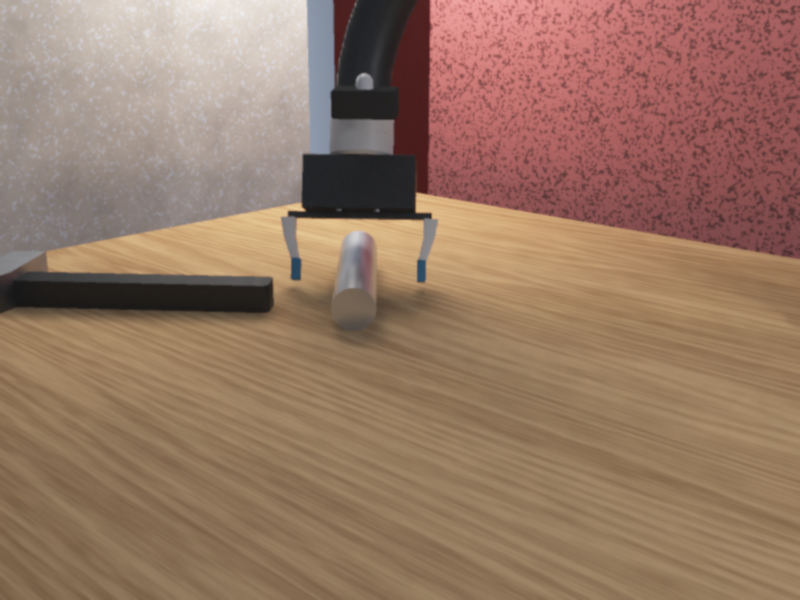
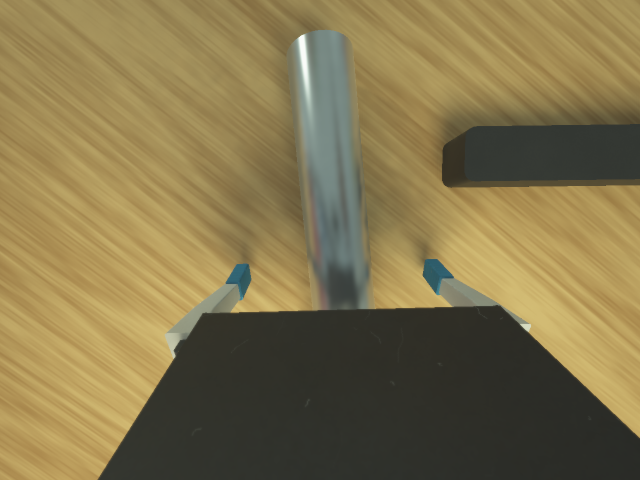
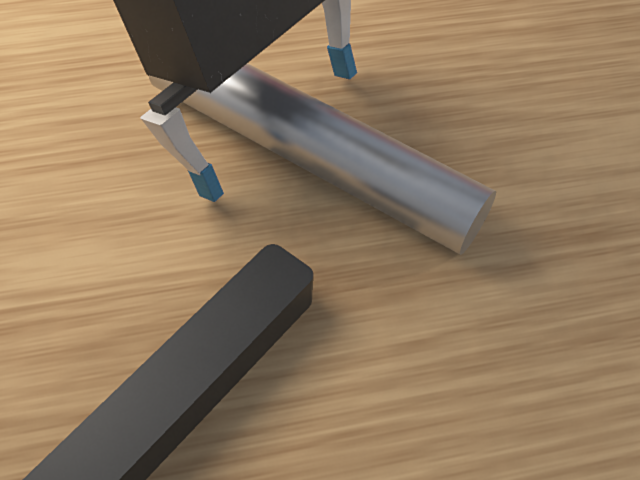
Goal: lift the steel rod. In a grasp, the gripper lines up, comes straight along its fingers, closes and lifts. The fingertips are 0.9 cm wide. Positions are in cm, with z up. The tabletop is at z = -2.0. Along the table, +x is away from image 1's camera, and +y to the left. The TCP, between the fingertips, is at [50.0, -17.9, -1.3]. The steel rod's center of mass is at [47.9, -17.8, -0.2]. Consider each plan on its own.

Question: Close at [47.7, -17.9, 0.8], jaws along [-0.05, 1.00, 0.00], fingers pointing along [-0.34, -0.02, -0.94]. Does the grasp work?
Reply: No.

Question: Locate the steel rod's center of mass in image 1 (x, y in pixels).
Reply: [356, 275]

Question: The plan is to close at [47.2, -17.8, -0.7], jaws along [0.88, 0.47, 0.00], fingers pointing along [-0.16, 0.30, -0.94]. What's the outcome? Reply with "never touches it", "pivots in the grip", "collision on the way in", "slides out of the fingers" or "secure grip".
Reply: collision on the way in
